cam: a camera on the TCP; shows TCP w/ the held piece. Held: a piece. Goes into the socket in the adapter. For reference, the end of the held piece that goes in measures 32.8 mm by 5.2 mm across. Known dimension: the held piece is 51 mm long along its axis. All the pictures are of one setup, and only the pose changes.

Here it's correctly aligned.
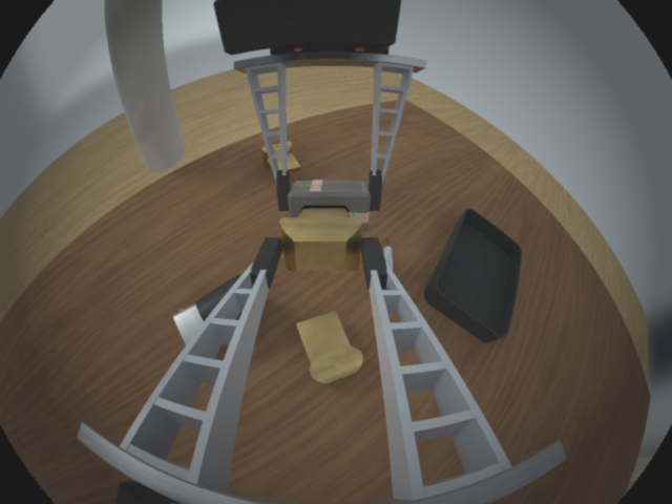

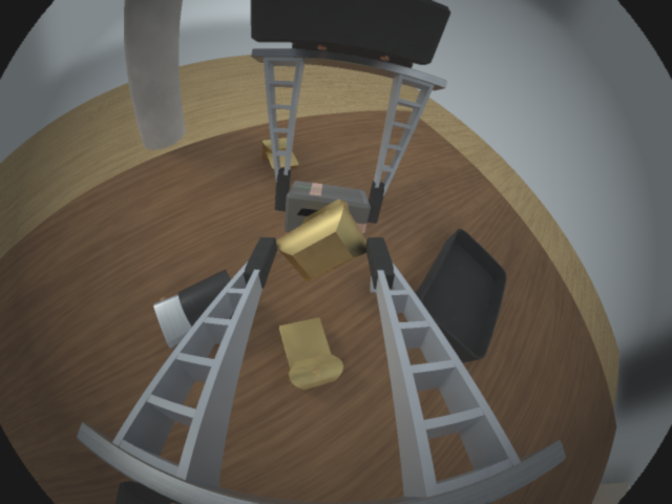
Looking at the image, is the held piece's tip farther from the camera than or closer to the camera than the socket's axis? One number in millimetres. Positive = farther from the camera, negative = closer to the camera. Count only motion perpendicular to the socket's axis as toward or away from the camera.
-2
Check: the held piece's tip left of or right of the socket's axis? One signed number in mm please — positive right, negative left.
0
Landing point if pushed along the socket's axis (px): (323, 211)
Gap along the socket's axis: 1 mm

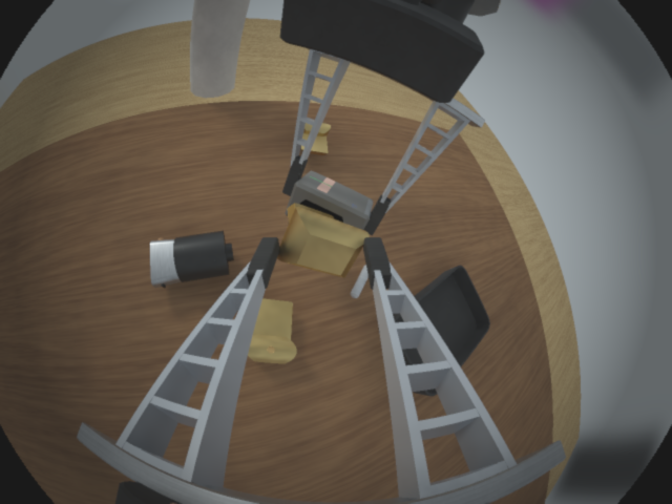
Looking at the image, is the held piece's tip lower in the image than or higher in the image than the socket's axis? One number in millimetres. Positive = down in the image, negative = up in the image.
-2
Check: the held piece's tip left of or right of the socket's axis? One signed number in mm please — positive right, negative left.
-4
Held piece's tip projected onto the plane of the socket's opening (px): (316, 207)
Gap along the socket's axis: 8 mm
